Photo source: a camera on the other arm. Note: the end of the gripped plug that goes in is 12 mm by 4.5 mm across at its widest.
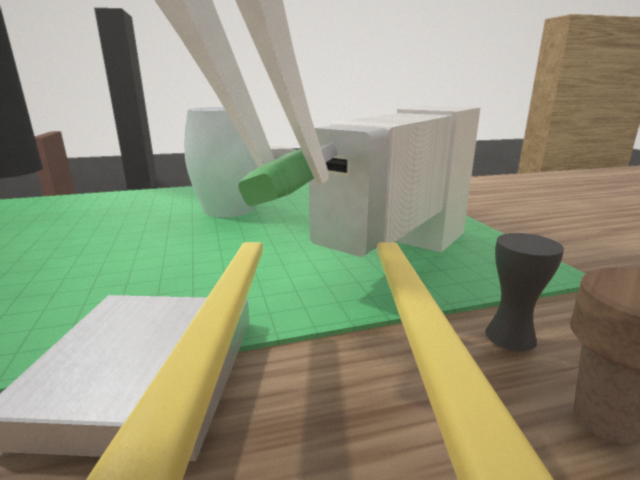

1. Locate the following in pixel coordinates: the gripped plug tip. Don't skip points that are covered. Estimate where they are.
(321, 153)
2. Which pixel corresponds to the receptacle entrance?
(333, 164)
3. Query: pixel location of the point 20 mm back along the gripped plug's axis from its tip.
(289, 171)
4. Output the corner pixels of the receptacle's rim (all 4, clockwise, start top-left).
(319, 155), (347, 159), (347, 173), (319, 169)
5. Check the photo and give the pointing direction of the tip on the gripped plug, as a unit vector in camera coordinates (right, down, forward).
[0.48, -0.44, 0.76]
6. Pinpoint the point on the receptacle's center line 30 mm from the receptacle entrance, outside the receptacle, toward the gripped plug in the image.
(277, 180)
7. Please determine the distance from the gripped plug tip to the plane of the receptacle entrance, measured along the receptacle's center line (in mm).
8.5
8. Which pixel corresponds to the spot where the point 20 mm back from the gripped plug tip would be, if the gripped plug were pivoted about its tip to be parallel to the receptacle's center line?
(282, 162)
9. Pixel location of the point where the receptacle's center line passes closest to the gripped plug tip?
(319, 168)
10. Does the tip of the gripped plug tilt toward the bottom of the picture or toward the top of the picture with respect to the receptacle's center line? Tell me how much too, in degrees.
9.4° up
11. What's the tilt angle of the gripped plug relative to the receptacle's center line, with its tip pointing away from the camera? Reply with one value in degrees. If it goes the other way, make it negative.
4.7
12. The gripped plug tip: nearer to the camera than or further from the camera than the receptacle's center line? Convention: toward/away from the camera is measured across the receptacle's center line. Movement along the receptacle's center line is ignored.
Nearer
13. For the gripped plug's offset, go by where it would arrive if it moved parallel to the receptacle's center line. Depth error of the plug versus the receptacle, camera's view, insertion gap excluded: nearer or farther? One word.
nearer
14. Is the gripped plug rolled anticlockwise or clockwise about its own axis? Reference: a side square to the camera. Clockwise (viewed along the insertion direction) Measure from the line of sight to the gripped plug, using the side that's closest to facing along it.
Clockwise
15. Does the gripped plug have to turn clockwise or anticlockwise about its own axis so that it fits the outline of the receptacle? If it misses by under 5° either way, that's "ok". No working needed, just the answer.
Clockwise
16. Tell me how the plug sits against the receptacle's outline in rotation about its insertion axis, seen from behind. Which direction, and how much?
Counterclockwise, 20.3 degrees
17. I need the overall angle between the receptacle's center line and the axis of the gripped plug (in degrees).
10.5
